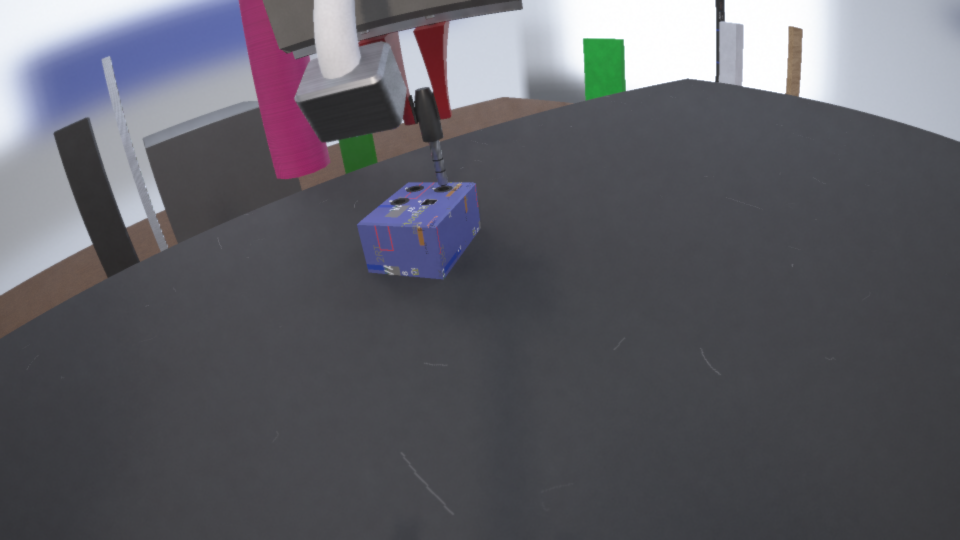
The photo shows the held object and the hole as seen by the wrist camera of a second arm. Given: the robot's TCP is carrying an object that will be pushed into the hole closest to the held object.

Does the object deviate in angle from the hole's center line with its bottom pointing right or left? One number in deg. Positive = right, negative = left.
4
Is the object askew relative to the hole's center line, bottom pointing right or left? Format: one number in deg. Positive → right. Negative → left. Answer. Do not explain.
4
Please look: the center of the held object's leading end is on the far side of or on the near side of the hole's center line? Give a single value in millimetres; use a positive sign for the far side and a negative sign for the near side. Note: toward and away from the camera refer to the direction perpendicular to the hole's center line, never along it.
3
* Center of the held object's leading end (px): (443, 184)
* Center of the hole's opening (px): (443, 189)
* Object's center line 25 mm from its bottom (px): (434, 146)
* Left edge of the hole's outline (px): (437, 189)
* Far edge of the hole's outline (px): (443, 187)
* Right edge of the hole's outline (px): (448, 188)
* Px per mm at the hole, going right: 1.6
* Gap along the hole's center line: 2 mm
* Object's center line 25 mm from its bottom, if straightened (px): (437, 145)
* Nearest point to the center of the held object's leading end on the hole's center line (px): (442, 186)
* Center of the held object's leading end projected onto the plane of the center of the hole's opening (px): (443, 187)
